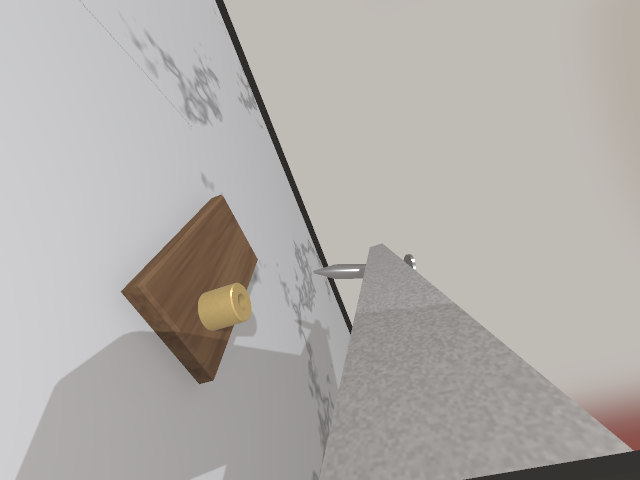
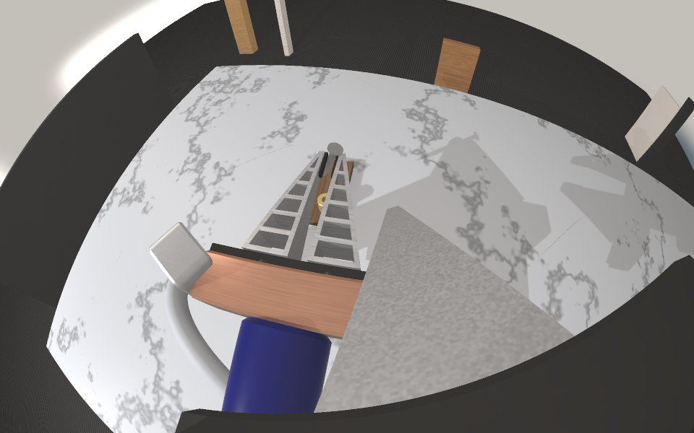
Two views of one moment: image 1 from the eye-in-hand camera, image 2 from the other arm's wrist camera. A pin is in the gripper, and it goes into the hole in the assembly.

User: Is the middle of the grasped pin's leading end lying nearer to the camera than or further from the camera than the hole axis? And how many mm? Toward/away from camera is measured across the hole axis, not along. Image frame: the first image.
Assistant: 4.0 mm further

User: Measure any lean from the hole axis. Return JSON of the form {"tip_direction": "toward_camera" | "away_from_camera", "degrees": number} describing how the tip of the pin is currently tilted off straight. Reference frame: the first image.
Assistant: {"tip_direction": "toward_camera", "degrees": 13.0}

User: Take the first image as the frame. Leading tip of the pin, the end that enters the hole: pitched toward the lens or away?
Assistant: Toward the lens
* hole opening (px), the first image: (242, 301)
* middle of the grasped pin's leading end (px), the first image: (313, 272)
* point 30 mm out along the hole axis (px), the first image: (327, 275)
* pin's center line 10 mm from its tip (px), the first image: (343, 271)
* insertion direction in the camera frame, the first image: [-0.94, 0.30, 0.17]
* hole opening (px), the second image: (325, 199)
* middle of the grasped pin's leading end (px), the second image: (323, 176)
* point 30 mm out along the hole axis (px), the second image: (320, 177)
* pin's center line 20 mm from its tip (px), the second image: (330, 160)
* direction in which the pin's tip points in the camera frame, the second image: [-0.32, 0.44, 0.84]
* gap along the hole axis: 24.9 mm
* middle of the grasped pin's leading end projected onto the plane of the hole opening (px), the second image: (326, 194)
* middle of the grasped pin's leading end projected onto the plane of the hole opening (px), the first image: (245, 292)

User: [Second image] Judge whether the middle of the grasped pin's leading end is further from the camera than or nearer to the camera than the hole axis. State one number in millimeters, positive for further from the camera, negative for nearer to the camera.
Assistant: 4.4

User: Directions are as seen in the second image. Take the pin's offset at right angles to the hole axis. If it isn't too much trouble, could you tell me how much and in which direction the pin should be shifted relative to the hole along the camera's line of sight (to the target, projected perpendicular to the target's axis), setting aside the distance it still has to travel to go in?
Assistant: 4.4 mm toward the camera

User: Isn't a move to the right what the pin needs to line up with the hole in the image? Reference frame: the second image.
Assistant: No
